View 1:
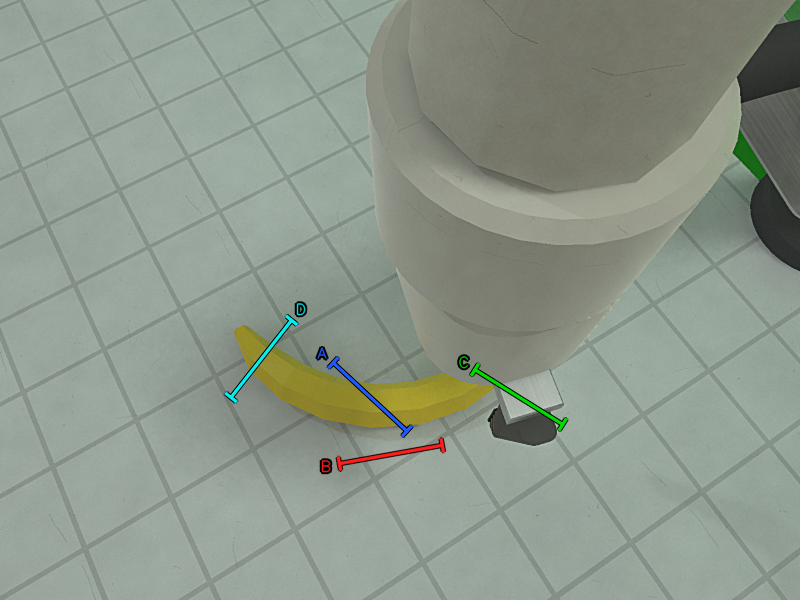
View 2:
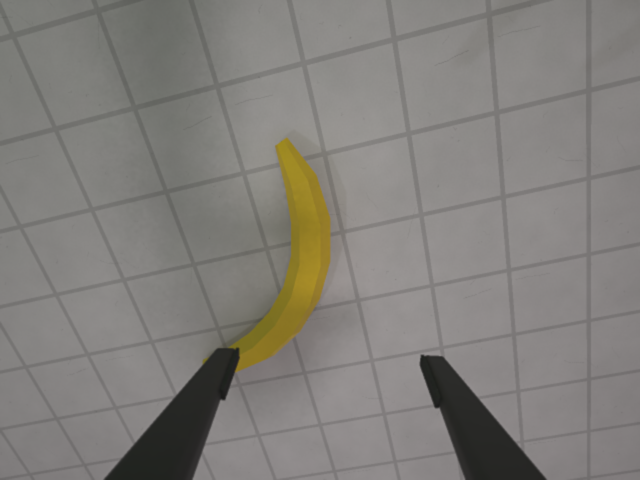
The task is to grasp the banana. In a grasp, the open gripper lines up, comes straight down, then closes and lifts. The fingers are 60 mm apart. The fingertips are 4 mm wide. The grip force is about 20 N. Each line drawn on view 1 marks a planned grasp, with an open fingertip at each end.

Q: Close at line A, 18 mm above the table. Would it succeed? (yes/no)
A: no
